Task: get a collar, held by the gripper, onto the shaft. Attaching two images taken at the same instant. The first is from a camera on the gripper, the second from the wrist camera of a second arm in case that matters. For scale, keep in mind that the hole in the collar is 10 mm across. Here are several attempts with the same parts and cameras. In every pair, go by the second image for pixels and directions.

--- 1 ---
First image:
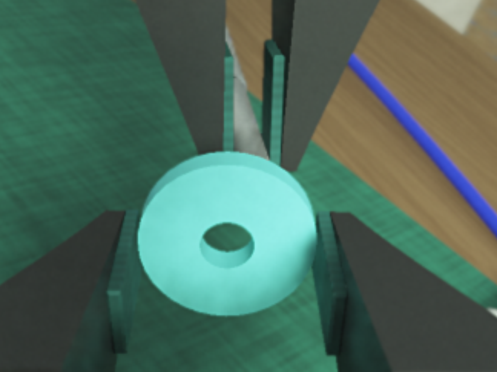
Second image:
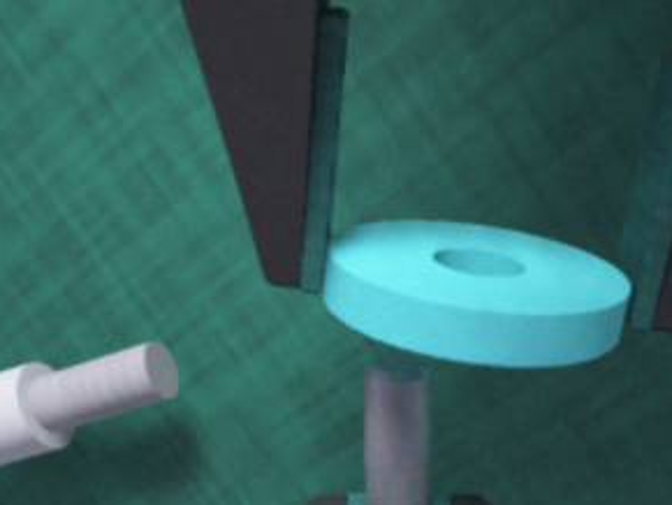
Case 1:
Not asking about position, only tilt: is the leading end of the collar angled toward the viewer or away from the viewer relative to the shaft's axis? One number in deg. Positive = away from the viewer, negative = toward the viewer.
3

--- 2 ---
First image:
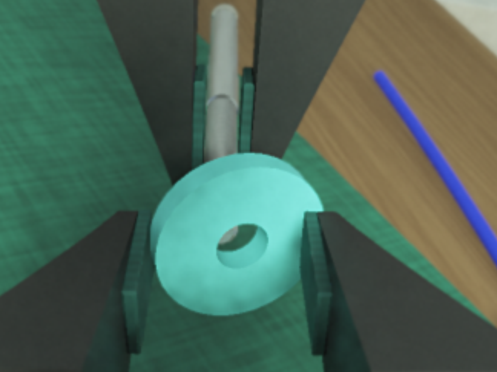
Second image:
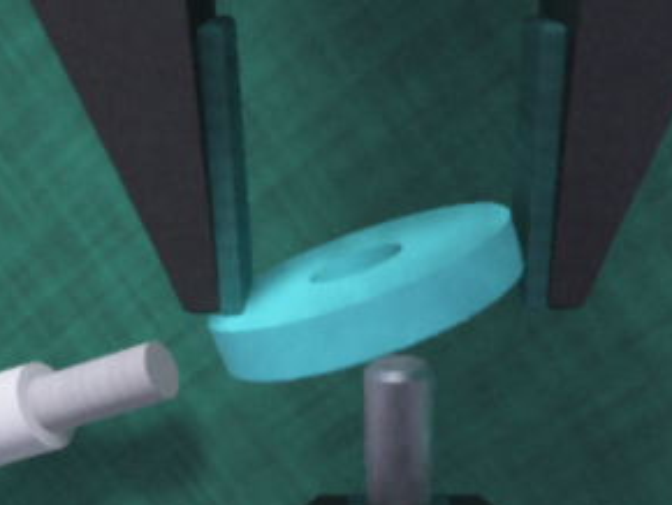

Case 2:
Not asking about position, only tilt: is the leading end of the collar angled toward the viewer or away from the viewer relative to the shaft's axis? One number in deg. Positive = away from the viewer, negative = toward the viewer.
0

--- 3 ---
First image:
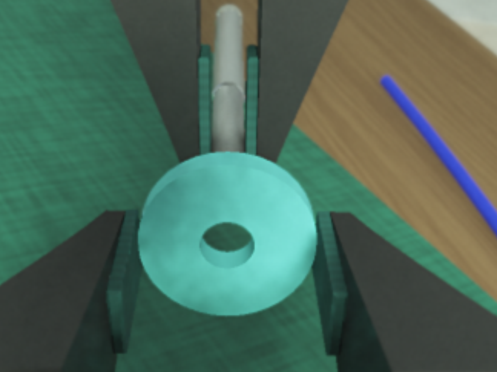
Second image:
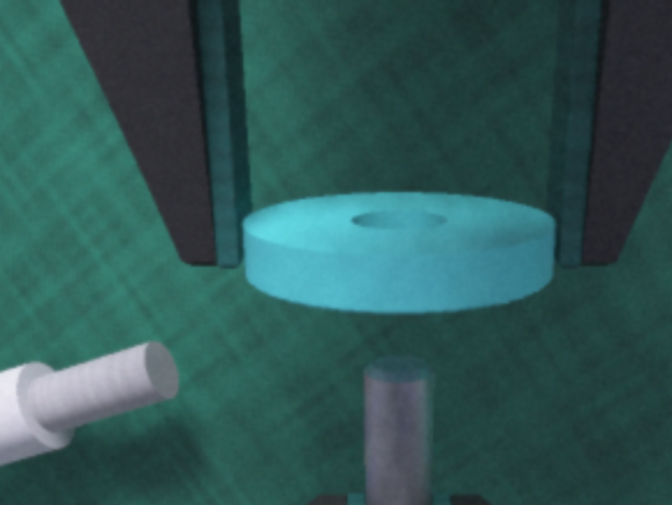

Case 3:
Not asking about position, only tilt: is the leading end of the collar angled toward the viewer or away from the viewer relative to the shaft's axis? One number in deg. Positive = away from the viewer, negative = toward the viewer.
0

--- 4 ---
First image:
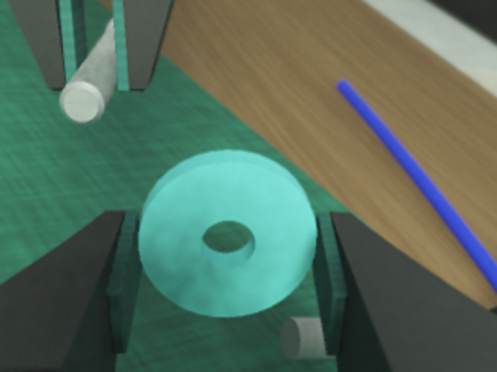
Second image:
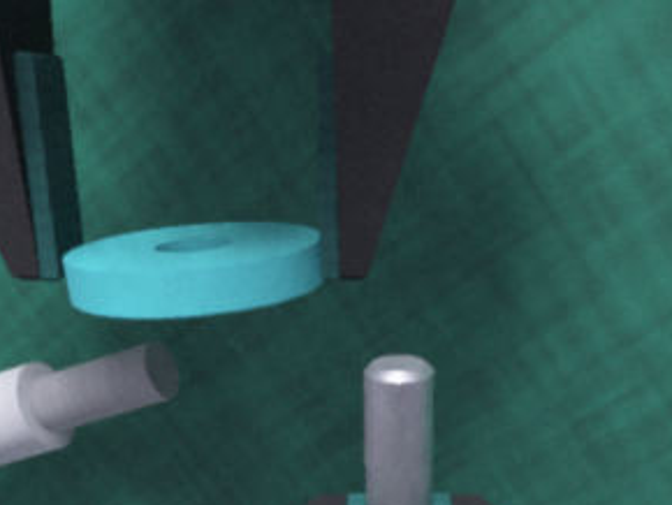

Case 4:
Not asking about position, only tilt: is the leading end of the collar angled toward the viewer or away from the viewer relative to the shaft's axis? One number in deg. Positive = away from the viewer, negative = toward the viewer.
-2

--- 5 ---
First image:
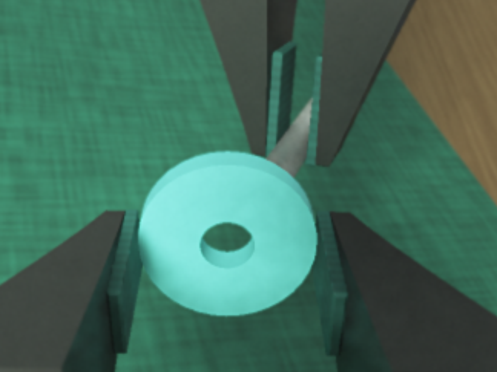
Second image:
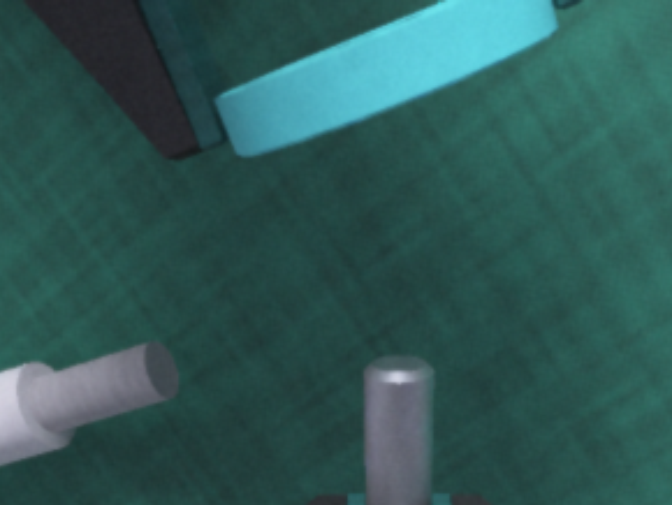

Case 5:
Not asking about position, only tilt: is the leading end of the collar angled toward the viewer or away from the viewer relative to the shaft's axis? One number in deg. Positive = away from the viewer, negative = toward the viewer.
-1

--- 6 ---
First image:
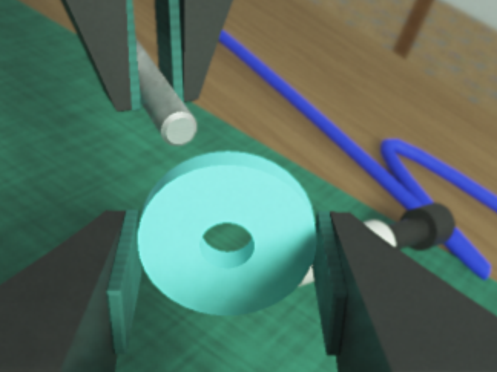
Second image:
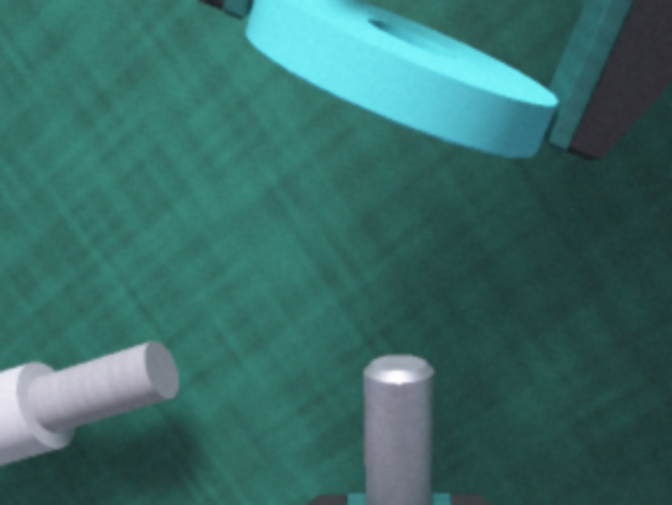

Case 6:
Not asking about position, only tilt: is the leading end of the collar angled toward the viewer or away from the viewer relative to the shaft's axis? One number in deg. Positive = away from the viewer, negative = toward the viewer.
4
